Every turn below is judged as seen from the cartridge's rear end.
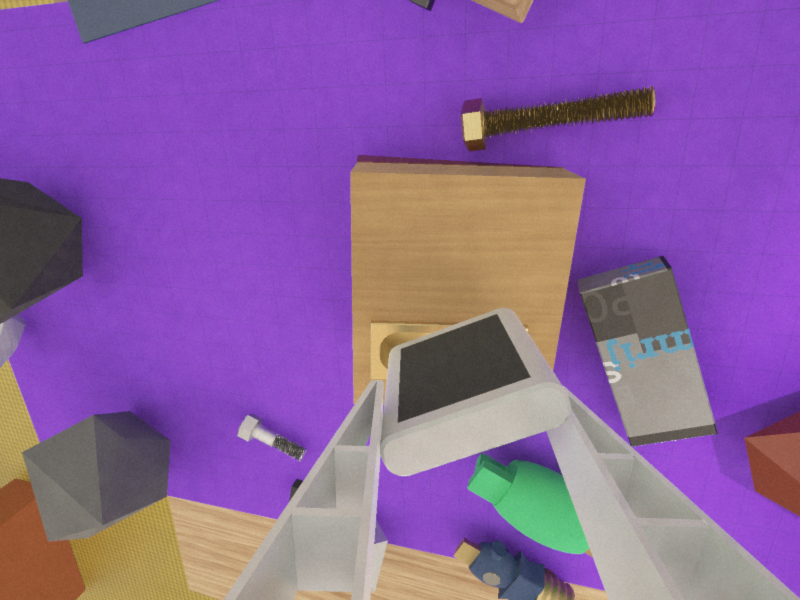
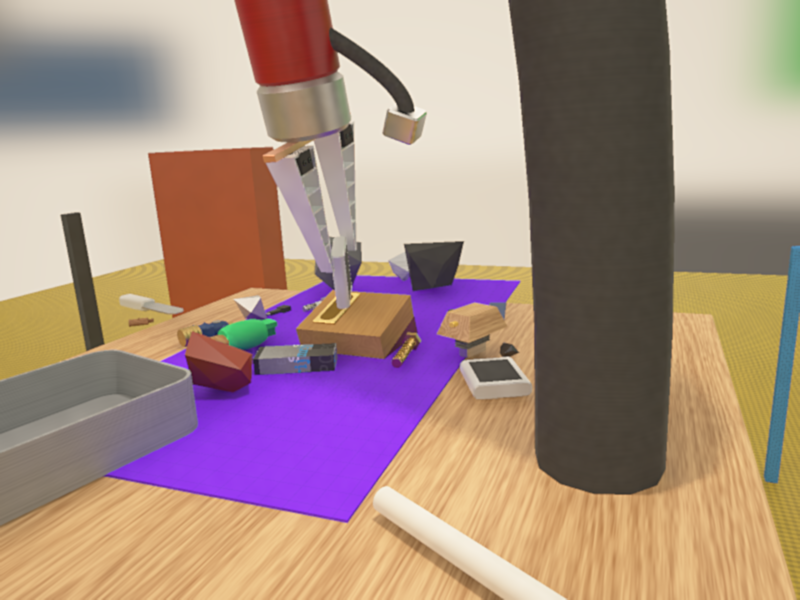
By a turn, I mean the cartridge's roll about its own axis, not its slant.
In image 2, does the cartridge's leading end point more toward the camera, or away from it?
away

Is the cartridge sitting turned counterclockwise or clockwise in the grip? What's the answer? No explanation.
counterclockwise
